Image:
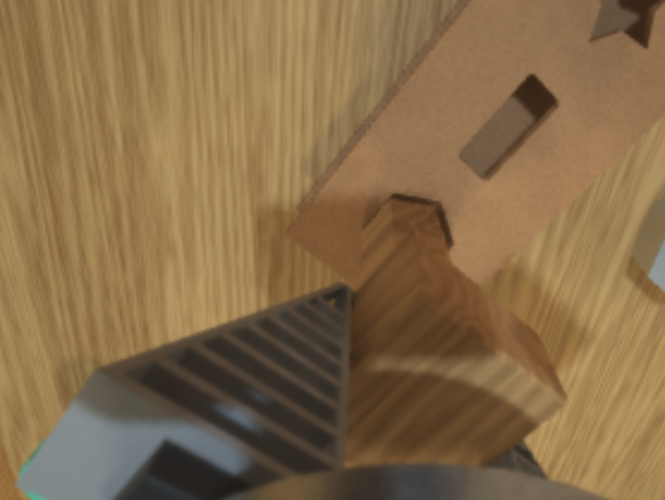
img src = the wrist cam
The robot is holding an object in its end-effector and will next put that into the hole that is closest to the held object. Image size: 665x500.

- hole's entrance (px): [409, 236]
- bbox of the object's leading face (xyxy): [365, 201, 443, 273]
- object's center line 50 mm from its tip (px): [414, 312]
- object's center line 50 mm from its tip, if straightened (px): [404, 312]
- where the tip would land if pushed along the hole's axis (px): [404, 236]
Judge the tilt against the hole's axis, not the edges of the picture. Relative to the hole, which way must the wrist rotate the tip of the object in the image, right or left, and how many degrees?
Right, 3 degrees
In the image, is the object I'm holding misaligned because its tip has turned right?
No
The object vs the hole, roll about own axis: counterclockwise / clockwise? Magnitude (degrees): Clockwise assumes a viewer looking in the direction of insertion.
0°
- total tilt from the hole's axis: 3°
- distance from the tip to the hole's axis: 1.5 mm
